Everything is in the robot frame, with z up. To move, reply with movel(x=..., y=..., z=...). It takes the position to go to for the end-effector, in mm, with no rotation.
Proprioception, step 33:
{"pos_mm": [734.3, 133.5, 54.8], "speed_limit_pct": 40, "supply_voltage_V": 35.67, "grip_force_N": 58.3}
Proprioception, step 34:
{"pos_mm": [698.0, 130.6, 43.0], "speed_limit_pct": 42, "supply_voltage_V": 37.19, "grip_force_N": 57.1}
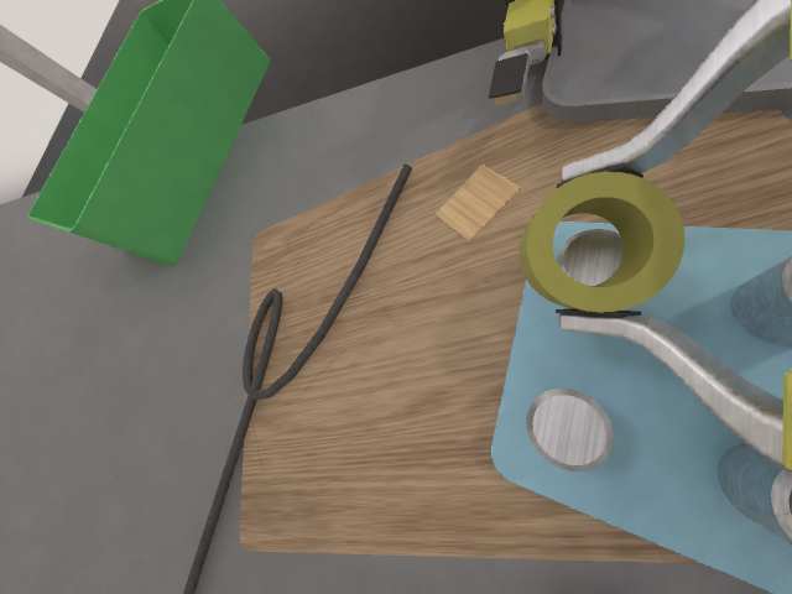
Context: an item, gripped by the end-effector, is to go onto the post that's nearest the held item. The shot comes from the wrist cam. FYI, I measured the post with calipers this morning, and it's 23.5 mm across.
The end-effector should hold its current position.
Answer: movel(x=698.0, y=130.6, z=43.0)
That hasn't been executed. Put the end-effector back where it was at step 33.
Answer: movel(x=734.3, y=133.5, z=54.8)
